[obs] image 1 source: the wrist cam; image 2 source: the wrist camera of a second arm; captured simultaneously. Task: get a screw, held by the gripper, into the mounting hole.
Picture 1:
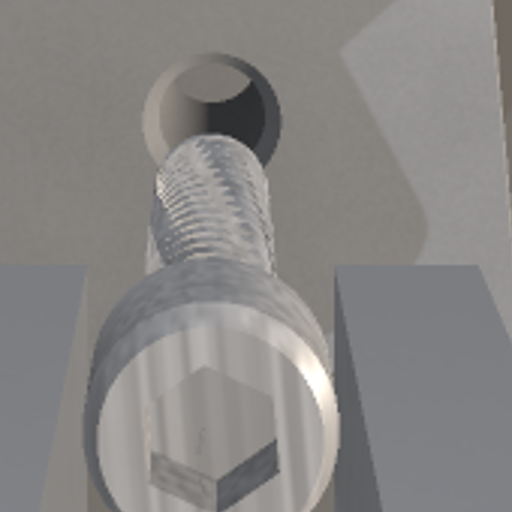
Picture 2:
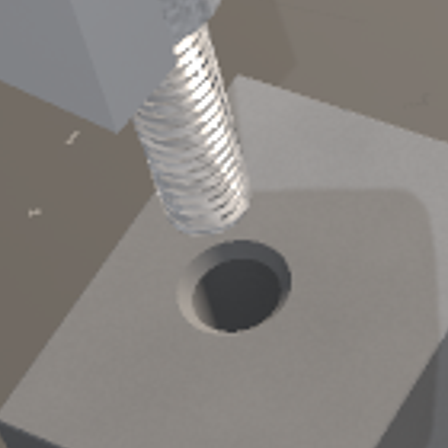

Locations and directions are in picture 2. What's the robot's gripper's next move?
It's lined up and straight, so push it straight in.
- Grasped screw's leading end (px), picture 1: [210, 187]
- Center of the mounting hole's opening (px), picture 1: [212, 122]
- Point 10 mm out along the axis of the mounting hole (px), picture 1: [212, 155]
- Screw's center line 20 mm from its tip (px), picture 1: [210, 282]
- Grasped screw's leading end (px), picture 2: [208, 202]
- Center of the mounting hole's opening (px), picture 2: [233, 287]
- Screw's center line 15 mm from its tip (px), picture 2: [183, 119]
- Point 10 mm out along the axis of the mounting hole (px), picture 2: [219, 239]
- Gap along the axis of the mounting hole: 17.8 mm
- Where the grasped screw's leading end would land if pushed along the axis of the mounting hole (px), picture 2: [234, 288]
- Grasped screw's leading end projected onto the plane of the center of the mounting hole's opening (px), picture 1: [210, 124]
